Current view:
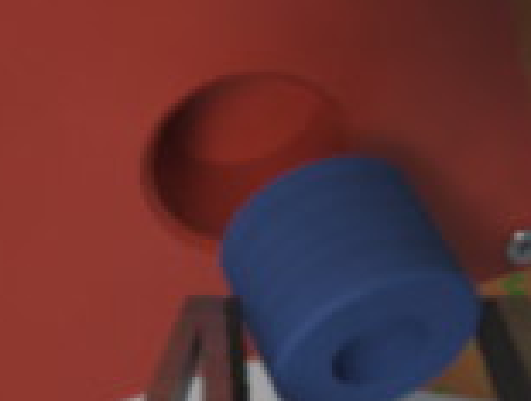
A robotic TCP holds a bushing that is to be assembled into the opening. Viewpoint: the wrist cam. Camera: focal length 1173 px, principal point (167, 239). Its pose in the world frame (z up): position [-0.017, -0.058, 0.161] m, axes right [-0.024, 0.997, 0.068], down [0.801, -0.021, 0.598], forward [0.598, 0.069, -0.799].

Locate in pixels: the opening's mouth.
(251, 170)

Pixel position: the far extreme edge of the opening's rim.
(271, 245)

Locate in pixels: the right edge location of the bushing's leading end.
(412, 194)

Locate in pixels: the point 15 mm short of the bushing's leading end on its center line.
(366, 326)

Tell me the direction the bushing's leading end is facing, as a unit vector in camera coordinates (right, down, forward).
[-0.29, -0.71, 0.64]

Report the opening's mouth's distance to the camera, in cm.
15.4 cm

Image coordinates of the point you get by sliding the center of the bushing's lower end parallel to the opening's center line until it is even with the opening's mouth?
(299, 170)

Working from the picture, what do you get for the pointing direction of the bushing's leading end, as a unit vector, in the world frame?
[-0.18, -0.23, -0.96]

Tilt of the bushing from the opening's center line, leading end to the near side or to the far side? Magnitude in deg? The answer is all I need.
near side, 14°

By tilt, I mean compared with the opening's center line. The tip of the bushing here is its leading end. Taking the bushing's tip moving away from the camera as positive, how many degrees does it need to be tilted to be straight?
14°

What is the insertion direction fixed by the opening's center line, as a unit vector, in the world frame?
[0.00, 0.00, -1.00]

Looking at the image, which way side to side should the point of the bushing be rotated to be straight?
Right

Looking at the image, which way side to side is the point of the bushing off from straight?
Left
